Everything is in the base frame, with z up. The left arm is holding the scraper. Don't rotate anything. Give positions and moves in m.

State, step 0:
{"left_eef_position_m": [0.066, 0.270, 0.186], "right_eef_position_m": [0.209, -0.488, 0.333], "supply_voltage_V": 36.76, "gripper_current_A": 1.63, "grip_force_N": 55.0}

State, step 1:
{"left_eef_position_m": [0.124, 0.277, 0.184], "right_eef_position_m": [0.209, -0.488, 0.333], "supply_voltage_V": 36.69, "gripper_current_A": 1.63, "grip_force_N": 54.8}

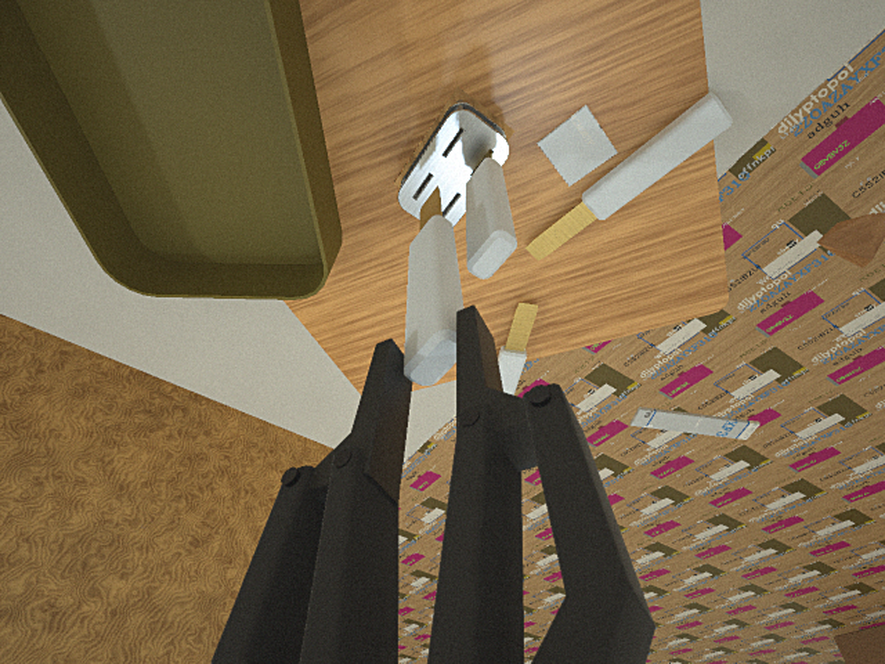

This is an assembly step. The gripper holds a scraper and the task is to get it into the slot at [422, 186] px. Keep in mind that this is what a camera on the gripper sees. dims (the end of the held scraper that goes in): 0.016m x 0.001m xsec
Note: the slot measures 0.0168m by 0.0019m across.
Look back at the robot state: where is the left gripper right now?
[0.124, 0.277, 0.184]
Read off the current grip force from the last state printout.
54.8 N
